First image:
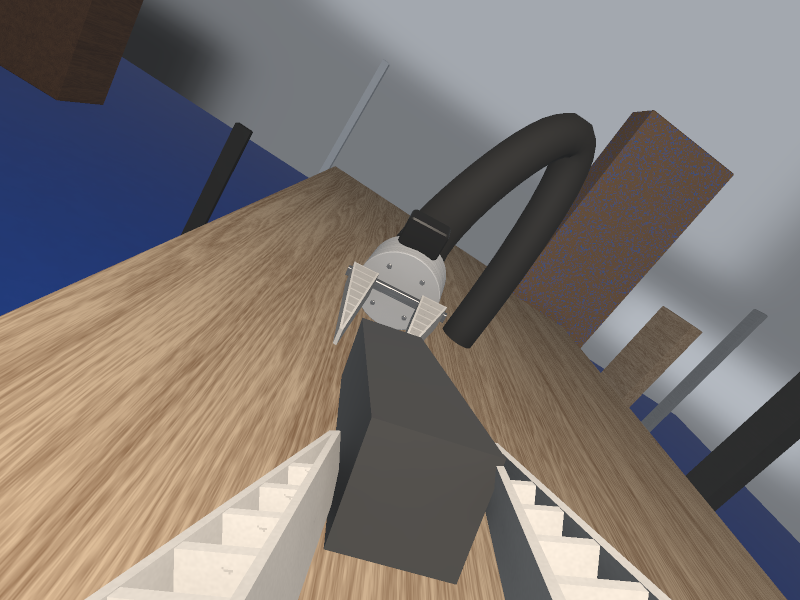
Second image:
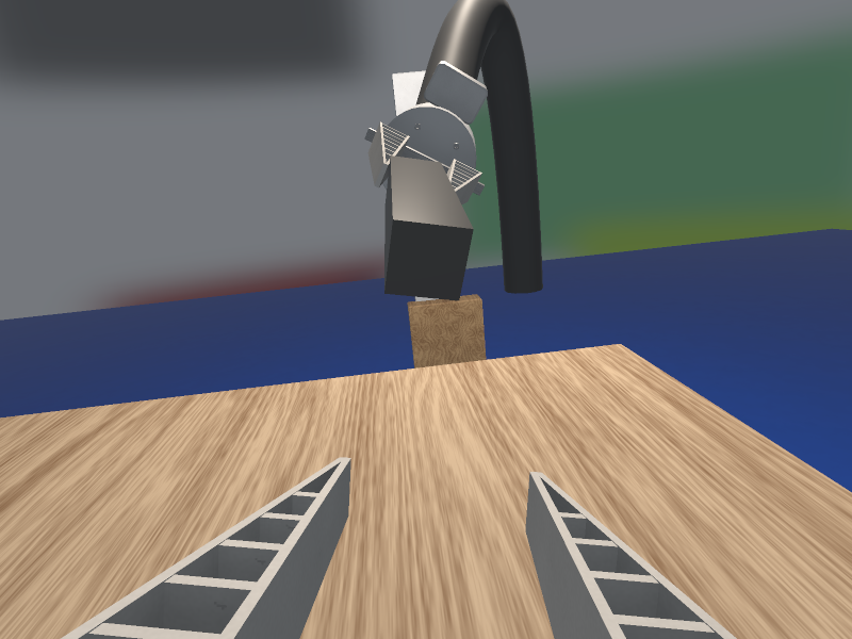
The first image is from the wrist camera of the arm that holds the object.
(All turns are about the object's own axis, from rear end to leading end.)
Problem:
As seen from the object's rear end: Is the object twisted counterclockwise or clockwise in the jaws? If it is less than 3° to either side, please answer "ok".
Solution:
clockwise
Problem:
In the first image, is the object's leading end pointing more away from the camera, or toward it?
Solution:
away
